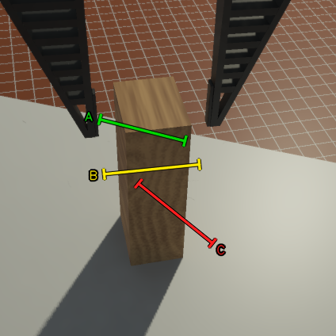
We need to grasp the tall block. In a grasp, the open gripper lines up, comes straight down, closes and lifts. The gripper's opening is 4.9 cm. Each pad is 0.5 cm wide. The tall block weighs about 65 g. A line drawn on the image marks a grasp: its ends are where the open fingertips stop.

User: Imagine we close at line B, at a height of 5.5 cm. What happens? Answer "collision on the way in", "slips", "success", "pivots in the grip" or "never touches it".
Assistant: success
